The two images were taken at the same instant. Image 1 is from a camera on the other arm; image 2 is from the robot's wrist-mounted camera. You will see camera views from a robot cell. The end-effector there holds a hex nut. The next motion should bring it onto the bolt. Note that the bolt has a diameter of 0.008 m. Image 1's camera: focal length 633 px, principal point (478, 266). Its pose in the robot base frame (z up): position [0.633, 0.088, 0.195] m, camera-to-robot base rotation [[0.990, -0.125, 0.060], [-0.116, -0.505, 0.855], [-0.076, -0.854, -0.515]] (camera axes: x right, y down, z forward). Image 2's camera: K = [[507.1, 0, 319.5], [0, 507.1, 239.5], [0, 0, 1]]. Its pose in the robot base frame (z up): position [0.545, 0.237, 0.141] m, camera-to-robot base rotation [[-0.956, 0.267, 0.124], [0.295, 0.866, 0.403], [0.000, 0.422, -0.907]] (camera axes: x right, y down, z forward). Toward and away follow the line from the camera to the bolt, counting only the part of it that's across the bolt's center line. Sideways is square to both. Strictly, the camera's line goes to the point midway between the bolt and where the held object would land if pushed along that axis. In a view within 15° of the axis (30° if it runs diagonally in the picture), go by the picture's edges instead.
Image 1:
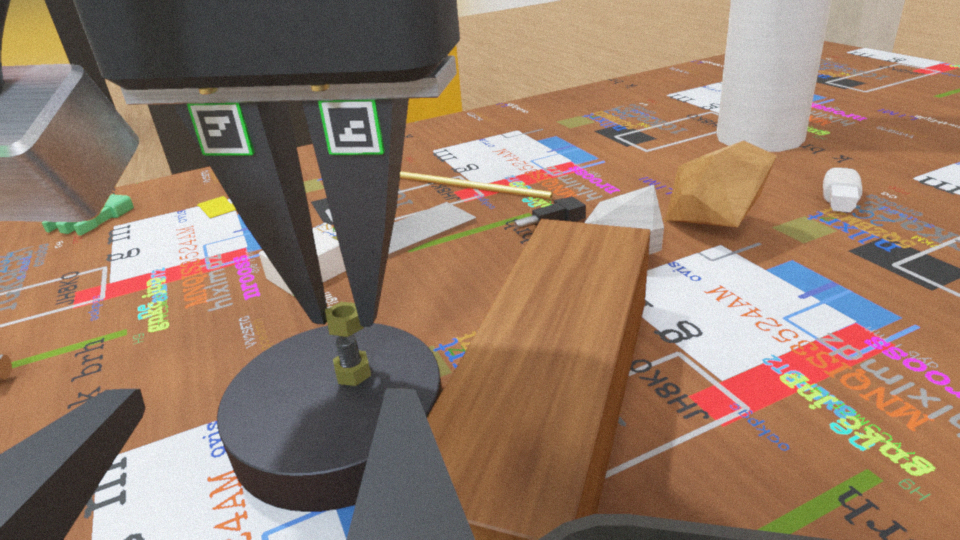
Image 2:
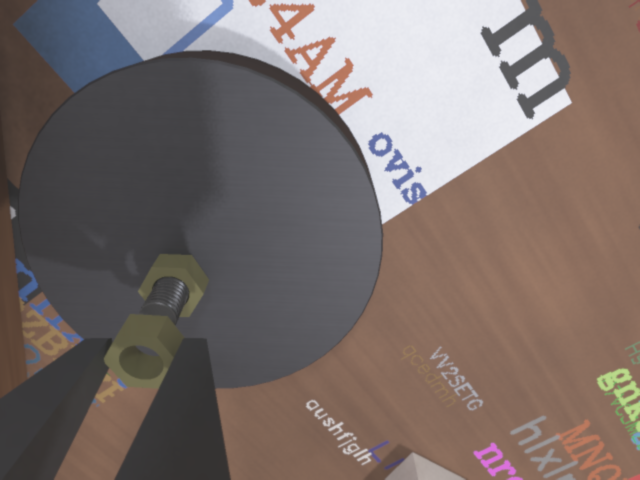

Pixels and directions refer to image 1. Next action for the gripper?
Swing the hex nut's rear end 3.5° to the left, pivoting on its leading end. Shift the hex nut 1.1 mm to the left and 2.1 mm nearer to the camera. Then push it straight on.
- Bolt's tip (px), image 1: (345, 339)
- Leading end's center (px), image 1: (345, 326)
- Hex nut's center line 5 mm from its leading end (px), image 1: (344, 315)
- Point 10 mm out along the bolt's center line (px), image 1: (340, 317)
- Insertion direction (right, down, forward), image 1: [0.08, 0.85, 0.51]
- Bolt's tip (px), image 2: (157, 318)
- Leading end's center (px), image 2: (153, 339)
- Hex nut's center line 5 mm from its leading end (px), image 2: (144, 356)
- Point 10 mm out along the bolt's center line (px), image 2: (142, 348)
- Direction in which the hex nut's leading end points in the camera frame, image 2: [0.04, -0.47, 0.88]
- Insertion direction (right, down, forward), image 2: [0.00, -0.42, 0.91]
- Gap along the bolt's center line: 4.1 mm
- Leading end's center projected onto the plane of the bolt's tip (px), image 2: (159, 327)
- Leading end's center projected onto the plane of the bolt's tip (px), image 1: (347, 335)
